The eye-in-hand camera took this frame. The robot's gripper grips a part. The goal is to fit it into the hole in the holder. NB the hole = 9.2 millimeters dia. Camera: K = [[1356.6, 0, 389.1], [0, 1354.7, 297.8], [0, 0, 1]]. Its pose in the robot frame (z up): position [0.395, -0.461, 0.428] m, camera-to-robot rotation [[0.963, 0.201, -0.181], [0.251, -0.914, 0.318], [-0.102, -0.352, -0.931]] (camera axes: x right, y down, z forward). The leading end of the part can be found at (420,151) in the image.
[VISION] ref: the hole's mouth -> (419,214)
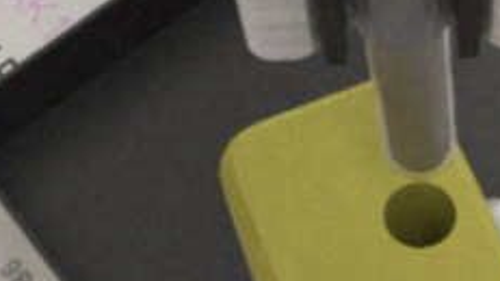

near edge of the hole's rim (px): (421,248)
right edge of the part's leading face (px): (453,149)
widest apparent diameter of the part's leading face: 65 px
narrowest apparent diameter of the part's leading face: 57 px
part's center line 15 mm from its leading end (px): (412,82)
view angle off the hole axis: 26 deg
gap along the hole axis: 16.8 mm
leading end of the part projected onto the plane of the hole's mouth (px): (422,215)
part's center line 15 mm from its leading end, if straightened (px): (418,82)
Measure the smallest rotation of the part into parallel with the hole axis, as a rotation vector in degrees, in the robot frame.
[-1, 2, 0]
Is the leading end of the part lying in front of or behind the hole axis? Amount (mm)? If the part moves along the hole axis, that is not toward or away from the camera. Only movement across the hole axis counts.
0.0 mm
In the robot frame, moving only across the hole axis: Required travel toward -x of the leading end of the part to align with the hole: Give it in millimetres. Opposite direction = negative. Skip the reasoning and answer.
0.4
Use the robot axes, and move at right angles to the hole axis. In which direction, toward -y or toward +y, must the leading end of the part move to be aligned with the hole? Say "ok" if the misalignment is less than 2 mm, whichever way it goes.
ok
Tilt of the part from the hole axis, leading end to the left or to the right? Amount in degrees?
2 deg right
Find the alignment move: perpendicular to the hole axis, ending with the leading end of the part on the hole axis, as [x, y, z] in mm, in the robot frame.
[-0.4, -0.1, 0.0]
